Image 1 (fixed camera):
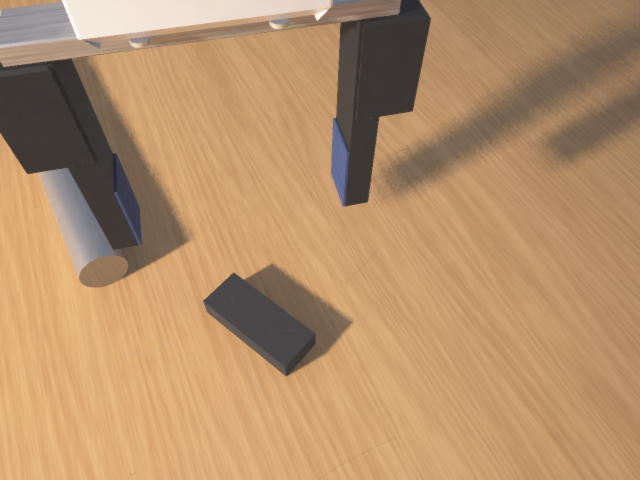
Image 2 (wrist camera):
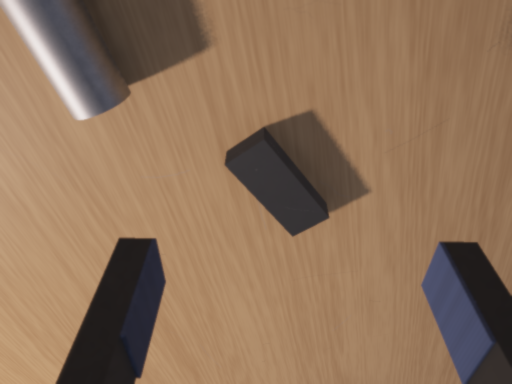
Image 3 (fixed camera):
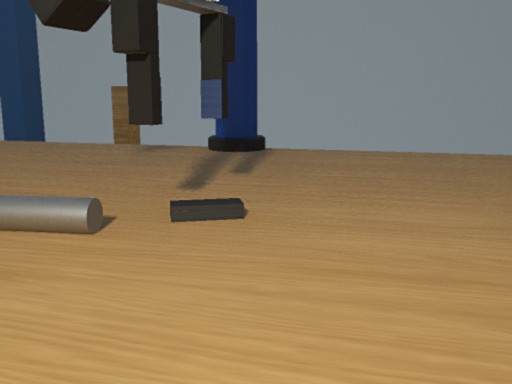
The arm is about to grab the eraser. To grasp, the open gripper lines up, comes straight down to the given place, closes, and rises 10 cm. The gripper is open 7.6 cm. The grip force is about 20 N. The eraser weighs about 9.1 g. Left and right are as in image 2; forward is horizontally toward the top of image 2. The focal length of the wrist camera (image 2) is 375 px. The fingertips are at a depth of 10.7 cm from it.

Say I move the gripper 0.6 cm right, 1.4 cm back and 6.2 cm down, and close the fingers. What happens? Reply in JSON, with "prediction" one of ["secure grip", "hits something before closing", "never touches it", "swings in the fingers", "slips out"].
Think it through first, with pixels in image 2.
Open fingertips: (210, 177) and (384, 179)
Their height above the table: 0.6 cm
Way in: clear.
The fingers overlap it by 0.5 cm from their tips.
Width at the pads: 2.8 cm
Once gripped, the pads press on it head-on.
Weight: about 9.1 g
Center of mass: (279, 185), 0.5 cm horizontally from the middle of where it's gripped
The pads can hold that.
Answer: {"prediction": "secure grip"}

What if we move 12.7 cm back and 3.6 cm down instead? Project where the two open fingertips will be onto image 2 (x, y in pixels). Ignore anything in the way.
(209, 367) and (343, 369)

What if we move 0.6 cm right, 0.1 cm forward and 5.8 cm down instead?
(207, 152) and (395, 154)

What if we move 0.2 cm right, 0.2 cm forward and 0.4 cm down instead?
(171, 247) and (434, 250)

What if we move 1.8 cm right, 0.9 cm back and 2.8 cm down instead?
(232, 221) and (445, 223)

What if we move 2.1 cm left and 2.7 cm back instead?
(111, 316) and (341, 320)

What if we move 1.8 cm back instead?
(170, 299) and (413, 302)

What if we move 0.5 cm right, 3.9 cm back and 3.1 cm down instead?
(203, 268) and (387, 271)

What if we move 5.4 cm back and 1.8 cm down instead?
(191, 318) and (377, 321)
